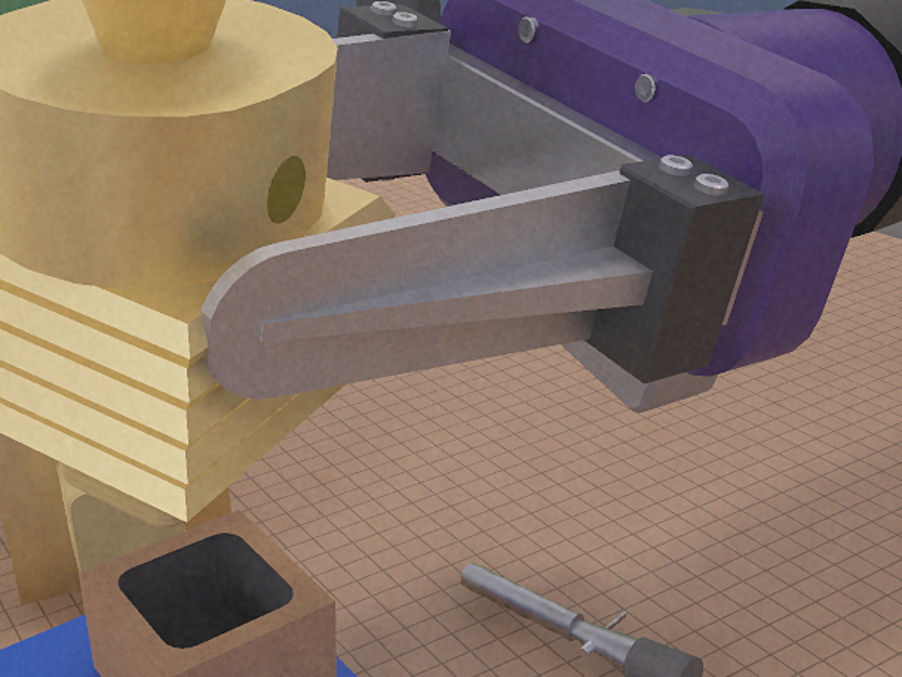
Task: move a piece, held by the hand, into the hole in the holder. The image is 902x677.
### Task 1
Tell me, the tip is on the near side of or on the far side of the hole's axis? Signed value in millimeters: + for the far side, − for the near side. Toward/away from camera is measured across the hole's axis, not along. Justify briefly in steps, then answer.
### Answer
Tip at (157, 470), hole at (205, 587)
Gap along the axis ≈ 24.6 mm
Pushed straight in, it lands at (169, 574)
Its miss has a component of 17.4 px to the far side
Scale that way ≈ 3.27 px/mm
Offset = 17.4 / 3.27 = 5.3 mm
=> 5.3

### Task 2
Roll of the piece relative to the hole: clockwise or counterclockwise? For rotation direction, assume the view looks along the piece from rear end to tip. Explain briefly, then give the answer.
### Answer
Across its tip, its midline runs from (102, 444) to (214, 496)
Matched to the hole, that would run from (126, 433) to (190, 509)
So it's rolled about 25° counterclockwise
=> Counterclockwise

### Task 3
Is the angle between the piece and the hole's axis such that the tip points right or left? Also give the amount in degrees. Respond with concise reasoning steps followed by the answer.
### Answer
Tip at (157, 470)
50 mm back along its center line: (157, 225)
If it were straight, that would be at (128, 215)
The difference has a component of 27.5 px right
At about 6.29 px/mm, that's 27.5 / 6.29 = 4.4 mm
Its rear end leans asin(4.4 / 50) = 5° that way, so its tip points left
=> Left, 5°

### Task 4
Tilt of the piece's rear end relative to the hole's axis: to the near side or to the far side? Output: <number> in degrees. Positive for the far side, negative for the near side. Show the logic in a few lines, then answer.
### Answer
If it were straight, the piece would be seen about 56° from end-on
It's seen about 52° from end-on
Its rear end leans 56 - 52 = 4° to the near side, so its tip points to the far side
=> -4

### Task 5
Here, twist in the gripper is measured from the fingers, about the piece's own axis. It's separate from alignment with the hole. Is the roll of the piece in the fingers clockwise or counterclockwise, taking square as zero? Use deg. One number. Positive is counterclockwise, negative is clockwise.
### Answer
27

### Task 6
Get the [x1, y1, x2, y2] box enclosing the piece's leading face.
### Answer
[56, 413, 254, 534]

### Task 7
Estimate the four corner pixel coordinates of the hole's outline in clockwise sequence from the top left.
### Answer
(109, 576), (231, 527), (302, 597), (174, 655)

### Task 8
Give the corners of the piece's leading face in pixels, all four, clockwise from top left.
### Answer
(56, 478), (145, 413), (254, 461), (170, 534)

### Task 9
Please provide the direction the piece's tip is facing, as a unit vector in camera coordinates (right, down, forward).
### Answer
[-0.11, 0.81, 0.57]

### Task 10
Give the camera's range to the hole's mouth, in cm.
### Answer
23.5 cm

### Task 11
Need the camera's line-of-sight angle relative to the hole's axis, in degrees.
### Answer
51°
